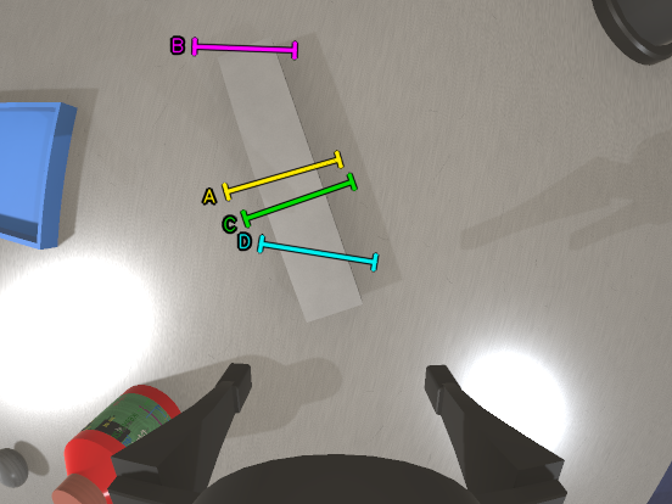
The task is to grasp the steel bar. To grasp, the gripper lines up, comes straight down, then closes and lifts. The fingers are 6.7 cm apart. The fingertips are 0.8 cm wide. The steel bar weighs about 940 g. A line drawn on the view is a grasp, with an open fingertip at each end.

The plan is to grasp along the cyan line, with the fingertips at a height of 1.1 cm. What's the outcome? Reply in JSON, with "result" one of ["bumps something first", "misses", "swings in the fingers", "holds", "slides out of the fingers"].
{"result": "swings in the fingers"}
